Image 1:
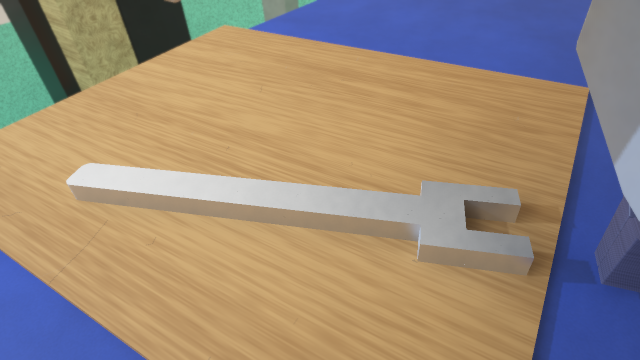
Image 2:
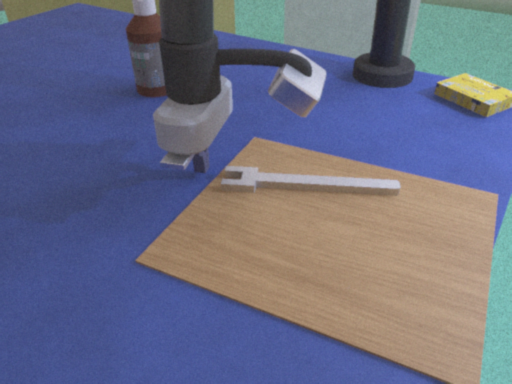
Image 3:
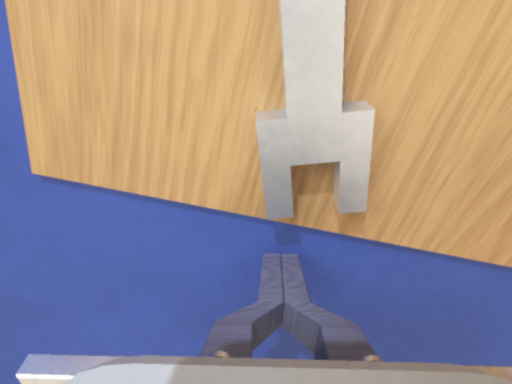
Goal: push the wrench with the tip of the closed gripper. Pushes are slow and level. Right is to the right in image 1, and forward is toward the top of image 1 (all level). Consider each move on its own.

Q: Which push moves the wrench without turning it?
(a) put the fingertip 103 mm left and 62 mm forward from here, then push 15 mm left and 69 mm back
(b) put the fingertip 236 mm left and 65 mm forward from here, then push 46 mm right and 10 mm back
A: (b)

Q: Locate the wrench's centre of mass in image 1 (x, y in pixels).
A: [295, 204]

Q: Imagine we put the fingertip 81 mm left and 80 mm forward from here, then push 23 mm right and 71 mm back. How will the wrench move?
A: It slides, and turns clockwise by about 15° (seen from above).

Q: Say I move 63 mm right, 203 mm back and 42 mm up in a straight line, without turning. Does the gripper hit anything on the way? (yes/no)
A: yes

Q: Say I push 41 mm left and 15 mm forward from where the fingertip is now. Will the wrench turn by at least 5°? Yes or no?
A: No

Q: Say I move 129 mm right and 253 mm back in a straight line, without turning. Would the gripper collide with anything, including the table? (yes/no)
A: yes

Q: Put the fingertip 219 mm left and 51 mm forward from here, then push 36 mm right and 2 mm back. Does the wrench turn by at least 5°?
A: No.

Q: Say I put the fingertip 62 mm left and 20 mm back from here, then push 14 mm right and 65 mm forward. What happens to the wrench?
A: It slides, and turns counterclockwise by about 25° (seen from above).

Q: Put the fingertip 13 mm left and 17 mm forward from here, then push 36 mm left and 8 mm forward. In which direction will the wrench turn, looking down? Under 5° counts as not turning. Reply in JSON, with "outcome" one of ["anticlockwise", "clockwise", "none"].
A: {"outcome": "none"}

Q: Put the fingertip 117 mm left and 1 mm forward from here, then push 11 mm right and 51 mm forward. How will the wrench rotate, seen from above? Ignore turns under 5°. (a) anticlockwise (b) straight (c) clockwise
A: c

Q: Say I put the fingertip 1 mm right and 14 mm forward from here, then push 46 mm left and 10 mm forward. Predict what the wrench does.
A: It slides along with almost no turn.
